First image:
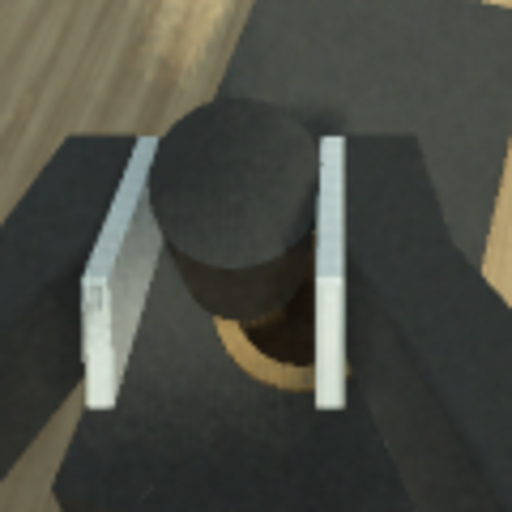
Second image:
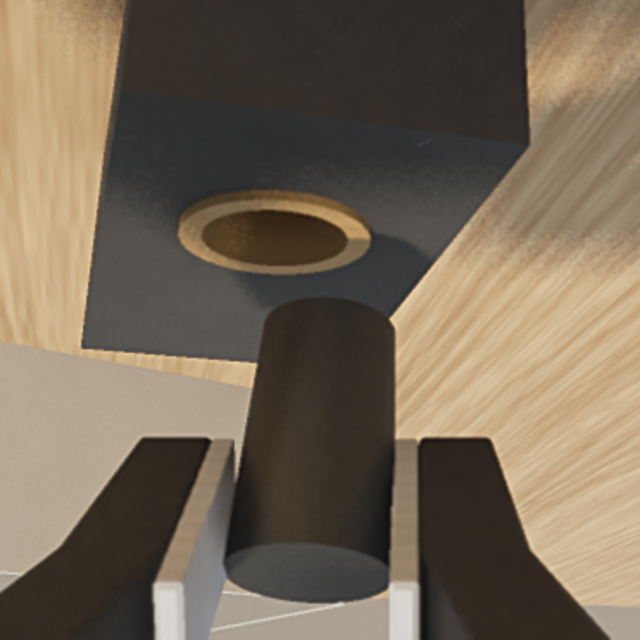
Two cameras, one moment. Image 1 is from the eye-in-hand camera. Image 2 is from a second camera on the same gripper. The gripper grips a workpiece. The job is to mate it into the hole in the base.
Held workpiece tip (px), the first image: x=243, y=255
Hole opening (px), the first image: x=303, y=297
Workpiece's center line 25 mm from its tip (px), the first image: x=236, y=189
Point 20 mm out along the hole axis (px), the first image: x=299, y=220
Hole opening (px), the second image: x=275, y=239
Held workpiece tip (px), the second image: x=329, y=331
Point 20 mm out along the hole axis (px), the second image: x=266, y=405
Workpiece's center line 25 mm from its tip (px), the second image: x=310, y=545
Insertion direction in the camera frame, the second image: [0.00, -0.90, 0.43]
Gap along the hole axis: 11.4 mm
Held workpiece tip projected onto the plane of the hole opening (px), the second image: x=332, y=239
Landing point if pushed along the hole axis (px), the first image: x=248, y=297
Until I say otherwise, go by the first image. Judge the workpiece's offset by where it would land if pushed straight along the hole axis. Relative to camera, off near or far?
Far
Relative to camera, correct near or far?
Near
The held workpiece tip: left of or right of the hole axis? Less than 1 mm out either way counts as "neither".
Left
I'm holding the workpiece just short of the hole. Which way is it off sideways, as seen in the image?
Left.
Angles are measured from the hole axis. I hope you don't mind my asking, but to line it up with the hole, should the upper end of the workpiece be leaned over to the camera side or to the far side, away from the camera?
Far side
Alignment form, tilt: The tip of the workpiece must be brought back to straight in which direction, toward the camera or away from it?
The tip must be brought back 11° toward the camera.
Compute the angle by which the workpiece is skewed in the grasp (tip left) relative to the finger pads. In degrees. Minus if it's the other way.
2
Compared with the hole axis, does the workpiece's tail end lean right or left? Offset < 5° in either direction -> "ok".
ok
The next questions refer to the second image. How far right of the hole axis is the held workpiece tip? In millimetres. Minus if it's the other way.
6.8
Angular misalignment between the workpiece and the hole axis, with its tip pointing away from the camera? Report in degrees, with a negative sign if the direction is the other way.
11
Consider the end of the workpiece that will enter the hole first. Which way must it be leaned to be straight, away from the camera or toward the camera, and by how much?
Toward the camera, 11°
